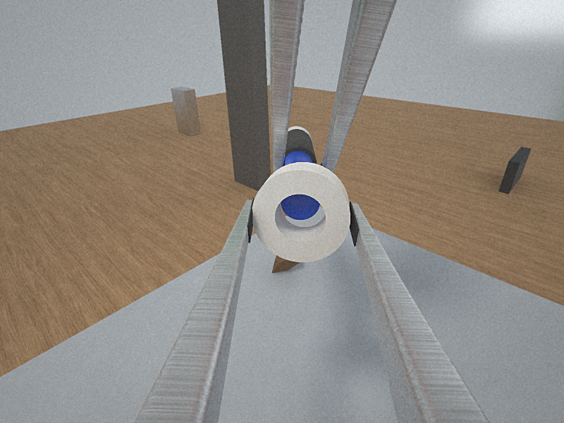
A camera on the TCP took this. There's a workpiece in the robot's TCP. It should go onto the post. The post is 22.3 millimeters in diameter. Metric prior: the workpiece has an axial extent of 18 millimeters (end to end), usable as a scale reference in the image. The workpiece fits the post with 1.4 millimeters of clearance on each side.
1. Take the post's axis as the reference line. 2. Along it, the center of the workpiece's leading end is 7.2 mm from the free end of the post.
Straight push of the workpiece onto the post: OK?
No. Swing the workpiece's back end 7.3 deg right and 6.7 deg away from the camera, pivoting on its leading end. Shift the workpiece 2 mm left and 1 mm away from the camera. Then push it straight on.
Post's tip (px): (300, 202)
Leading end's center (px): (303, 206)
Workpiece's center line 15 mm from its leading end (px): (300, 215)
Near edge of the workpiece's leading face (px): (300, 162)
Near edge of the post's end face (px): (299, 184)
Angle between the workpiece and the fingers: 14.9 deg
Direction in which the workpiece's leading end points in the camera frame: [0.15, -0.33, 0.93]
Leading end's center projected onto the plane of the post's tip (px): (303, 200)
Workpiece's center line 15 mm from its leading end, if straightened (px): (304, 218)
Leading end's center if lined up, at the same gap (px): (300, 208)
